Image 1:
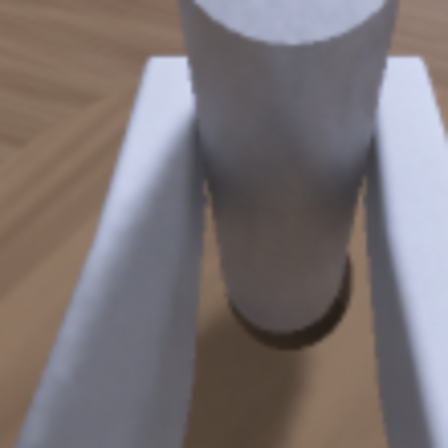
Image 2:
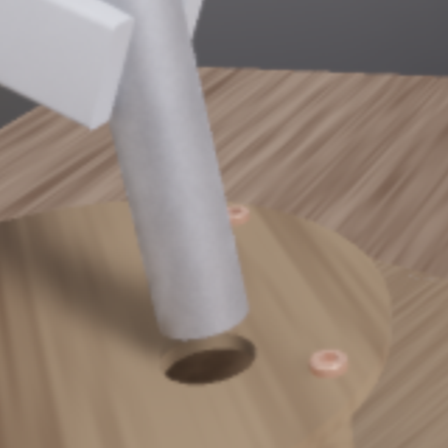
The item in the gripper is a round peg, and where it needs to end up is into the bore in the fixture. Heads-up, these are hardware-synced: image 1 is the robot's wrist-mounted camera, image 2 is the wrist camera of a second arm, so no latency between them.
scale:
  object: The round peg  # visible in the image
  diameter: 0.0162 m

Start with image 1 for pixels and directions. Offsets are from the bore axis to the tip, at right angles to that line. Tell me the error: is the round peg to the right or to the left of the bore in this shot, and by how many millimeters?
To the left, 1.0 millimeters

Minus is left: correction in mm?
1.0 mm

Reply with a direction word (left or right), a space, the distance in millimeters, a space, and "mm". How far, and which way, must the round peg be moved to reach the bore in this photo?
right 1.0 mm

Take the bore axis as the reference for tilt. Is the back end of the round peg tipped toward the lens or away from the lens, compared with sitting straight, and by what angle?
Toward the lens, 5°

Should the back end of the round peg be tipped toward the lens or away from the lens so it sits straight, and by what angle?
Away from the lens, 5°
